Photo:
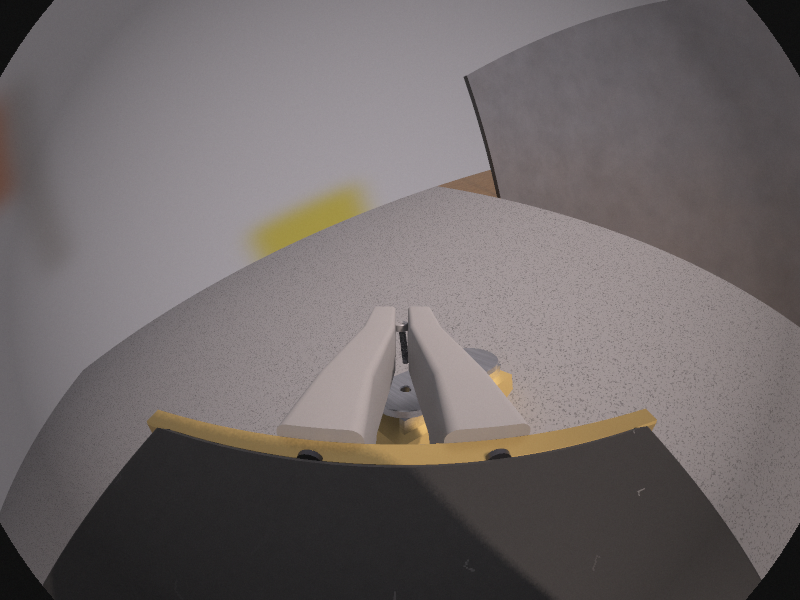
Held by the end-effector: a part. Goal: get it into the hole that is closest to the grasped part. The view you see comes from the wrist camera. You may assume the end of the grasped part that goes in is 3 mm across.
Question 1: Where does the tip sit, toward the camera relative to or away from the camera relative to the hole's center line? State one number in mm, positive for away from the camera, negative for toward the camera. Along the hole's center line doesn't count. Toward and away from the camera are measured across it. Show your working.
Tip at [405, 362], hole at [405, 388]
Gap along the axis ≈ 11.4 mm
Pushed straight in, it lands at [405, 384]
Its miss has a component of 4.1 px away from the camera
Scale that way ≈ 1.15 px/mm
Offset = 4.1 / 1.15 = 3.6 mm
Final answer: 3.6
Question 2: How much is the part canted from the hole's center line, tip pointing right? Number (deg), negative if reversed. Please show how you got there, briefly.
Tip at [405, 362]
10 mm back along its center line: [403, 341]
If it were straight, that would be at [406, 341]
The difference has a component of 2.6 px left
At about 2.35 px/mm, that's 2.6 / 2.35 = 1.1 mm
Its back end leans asin(1.1 / 10) = 6° that way, so its tip points right
Final answer: 6
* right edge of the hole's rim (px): [411, 388]
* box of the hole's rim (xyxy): [400, 386, 411, 391]
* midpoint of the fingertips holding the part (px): [401, 329]
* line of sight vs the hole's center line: 58°
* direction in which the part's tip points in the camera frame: [0.11, 0.96, 0.24]
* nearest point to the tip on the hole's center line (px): [406, 366]
